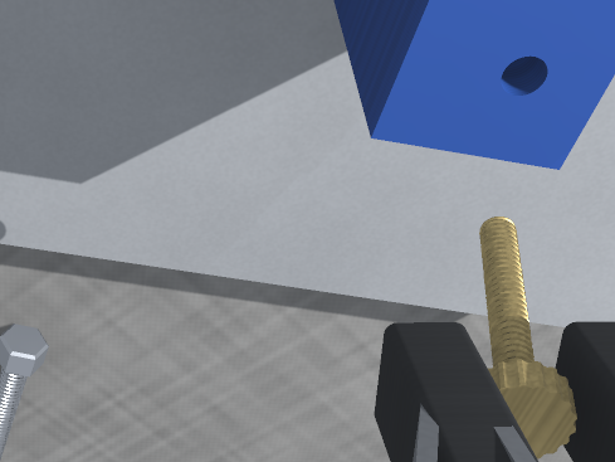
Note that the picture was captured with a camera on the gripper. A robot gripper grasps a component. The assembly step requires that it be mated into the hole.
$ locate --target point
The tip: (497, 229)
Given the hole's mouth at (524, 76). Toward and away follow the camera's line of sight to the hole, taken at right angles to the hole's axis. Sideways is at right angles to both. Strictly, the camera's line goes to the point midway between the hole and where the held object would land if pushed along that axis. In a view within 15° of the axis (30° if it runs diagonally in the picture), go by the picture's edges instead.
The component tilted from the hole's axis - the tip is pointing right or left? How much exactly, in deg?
Right, 7 deg
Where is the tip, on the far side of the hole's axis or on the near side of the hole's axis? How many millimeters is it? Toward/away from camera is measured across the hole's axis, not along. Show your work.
Tip at (497, 229), hole at (524, 76)
Gap along the axis ≈ 4.5 mm
Pushed straight in, it lands at (488, 204)
Its miss has a component of 103.8 px to the far side
Scale that way ≈ 7.05 px/mm
Offset = 103.8 / 7.05 = 14.7 mm
Answer: Far side, 14.7 mm
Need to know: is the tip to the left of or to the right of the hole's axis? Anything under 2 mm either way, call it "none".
Left
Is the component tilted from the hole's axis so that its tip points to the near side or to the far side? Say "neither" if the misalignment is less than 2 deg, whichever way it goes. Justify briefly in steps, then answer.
Tip at (497, 229)
30 mm back along its center line: (519, 413)
If it were straight, that would be at (573, 434)
The difference has a component of 32.1 px to the near side
At about 6.75 px/mm, that's 32.1 / 6.75 = 4.8 mm
Its rear end leans asin(4.8 / 30) = 9° that way, so its tip points to the far side
Answer: Far side
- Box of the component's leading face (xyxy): [479, 215, 515, 243]
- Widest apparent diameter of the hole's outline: 49 px
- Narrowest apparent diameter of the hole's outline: 36 px
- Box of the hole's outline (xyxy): [501, 56, 547, 95]
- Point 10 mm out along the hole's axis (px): (550, 131)
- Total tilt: 11 deg
